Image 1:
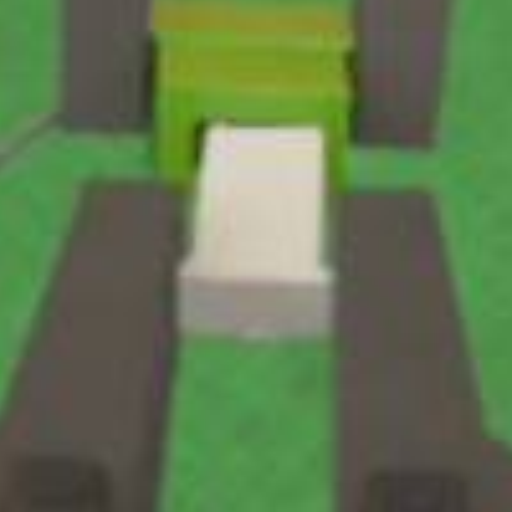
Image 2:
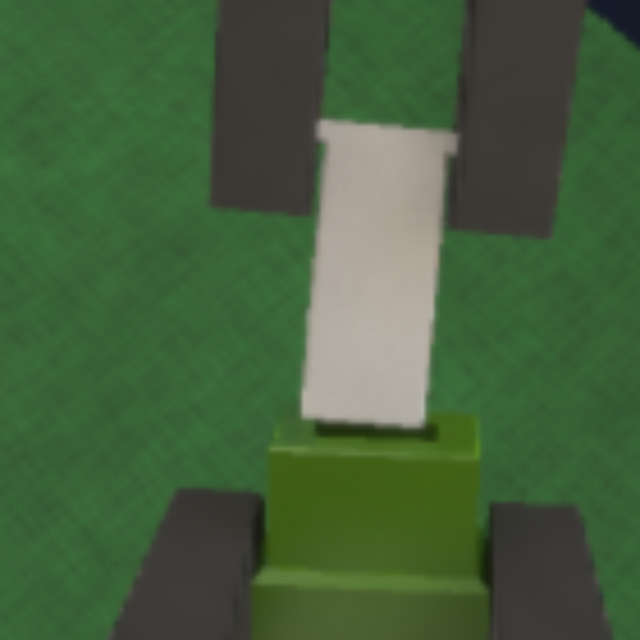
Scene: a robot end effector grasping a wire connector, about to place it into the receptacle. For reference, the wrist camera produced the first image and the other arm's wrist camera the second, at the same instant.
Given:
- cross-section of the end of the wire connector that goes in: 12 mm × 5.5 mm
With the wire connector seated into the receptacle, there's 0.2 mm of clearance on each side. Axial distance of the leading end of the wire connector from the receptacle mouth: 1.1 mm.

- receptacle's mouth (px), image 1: [250, 148]
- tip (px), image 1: [265, 149]
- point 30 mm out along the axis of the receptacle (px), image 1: [257, 271]
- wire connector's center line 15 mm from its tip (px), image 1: [260, 225]
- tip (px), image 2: [361, 419]
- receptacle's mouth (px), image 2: [377, 429]
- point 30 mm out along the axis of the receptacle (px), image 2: [386, 127]
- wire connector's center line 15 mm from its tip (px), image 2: [375, 268]
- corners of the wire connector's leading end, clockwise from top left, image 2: [302, 409], [420, 419], [423, 429], [300, 418]
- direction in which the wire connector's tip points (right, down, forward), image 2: [-0.09, 1.00, -0.03]
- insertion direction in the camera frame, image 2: [-0.04, 0.99, 0.11]
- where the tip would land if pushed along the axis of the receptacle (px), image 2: [361, 430]
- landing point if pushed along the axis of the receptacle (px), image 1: [265, 145]
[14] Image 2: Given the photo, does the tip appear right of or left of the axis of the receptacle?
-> left
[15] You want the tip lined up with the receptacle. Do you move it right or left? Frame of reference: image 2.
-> right
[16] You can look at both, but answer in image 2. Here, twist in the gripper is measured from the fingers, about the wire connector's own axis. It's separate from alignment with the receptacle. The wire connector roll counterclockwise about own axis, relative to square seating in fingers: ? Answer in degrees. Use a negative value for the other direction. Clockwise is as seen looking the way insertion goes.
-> 0
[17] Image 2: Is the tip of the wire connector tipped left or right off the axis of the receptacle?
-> left
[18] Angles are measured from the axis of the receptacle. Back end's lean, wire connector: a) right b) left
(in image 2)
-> a
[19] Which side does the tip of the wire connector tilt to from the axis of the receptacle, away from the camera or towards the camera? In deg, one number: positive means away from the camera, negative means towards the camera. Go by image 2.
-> -8
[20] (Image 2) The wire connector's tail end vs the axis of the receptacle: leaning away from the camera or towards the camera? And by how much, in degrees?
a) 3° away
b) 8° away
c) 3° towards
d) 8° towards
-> b
